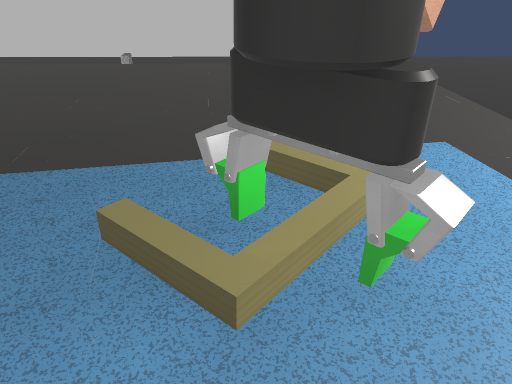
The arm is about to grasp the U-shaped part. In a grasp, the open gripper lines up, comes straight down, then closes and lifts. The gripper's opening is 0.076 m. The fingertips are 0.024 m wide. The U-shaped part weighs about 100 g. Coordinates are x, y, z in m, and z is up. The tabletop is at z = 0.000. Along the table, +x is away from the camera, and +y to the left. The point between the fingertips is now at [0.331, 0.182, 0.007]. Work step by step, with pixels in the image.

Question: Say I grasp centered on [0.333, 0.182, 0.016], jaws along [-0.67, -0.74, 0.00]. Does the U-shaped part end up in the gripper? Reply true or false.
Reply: Open fingertips: [253, 199] and [371, 253]
Their height above the table: 0.016 m
Way in: clear.
The fingers overlap it by 0.003 m from their tips.
Width at the pads: 0.018 m
Once gripped, the pads press on it head-on.
Weight: about 100 g
Center of mass: [276, 212], 0.028 m horizontally from the middle of where it's gripped
The pads can hold that.
Answer: true
